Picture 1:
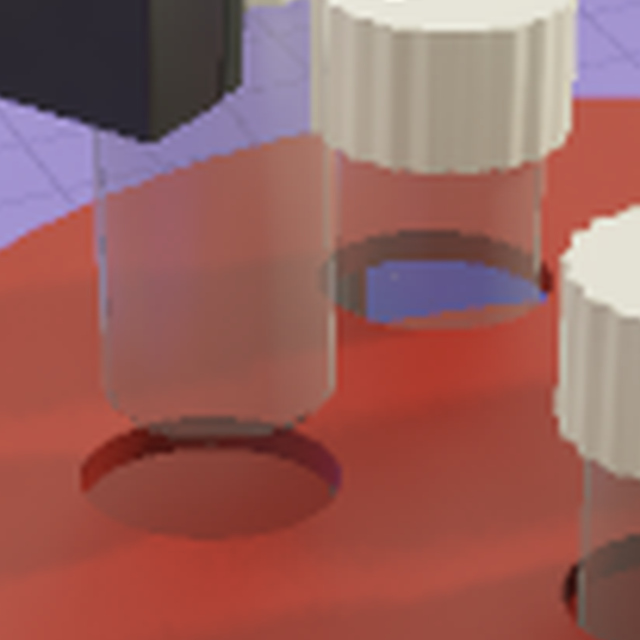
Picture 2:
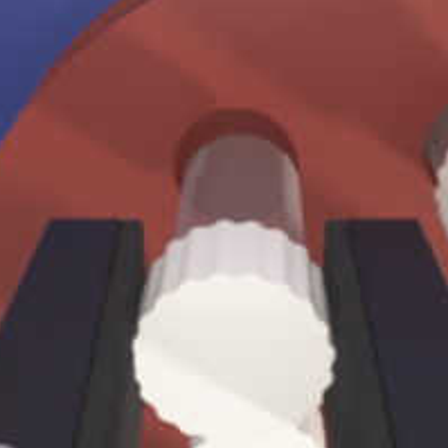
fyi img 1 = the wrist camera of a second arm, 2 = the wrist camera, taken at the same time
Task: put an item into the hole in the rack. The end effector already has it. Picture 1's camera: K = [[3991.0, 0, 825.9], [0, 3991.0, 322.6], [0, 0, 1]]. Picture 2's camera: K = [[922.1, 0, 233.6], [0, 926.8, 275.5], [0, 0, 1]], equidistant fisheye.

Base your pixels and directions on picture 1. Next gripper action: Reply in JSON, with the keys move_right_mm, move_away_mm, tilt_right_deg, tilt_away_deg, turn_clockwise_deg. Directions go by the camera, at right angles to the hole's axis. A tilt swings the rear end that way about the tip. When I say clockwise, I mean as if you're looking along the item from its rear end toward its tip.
{"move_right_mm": -0.6, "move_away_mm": -0.6, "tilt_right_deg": 2, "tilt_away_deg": 1, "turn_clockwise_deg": 0}

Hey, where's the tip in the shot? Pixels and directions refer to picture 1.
(220, 393)

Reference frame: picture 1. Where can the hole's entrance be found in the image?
(211, 476)

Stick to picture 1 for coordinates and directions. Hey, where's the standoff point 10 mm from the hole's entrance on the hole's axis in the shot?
(212, 353)

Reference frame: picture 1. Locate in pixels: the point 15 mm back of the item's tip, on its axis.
(214, 205)

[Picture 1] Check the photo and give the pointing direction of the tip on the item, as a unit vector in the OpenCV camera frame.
[-0.04, 0.89, 0.45]

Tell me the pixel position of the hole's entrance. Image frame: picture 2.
(235, 167)

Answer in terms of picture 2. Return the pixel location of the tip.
(241, 185)

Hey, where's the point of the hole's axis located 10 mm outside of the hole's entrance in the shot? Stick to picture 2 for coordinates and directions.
(235, 194)

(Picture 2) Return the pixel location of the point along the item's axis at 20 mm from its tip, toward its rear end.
(238, 248)

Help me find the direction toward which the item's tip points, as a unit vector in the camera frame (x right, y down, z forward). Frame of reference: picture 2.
[0.03, -0.48, 0.88]

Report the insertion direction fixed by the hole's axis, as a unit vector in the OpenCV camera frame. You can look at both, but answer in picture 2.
[0.00, -0.49, 0.87]

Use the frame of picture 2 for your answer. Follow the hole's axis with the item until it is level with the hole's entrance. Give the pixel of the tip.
(240, 168)

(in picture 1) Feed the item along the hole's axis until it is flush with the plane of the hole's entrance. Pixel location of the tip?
(220, 472)
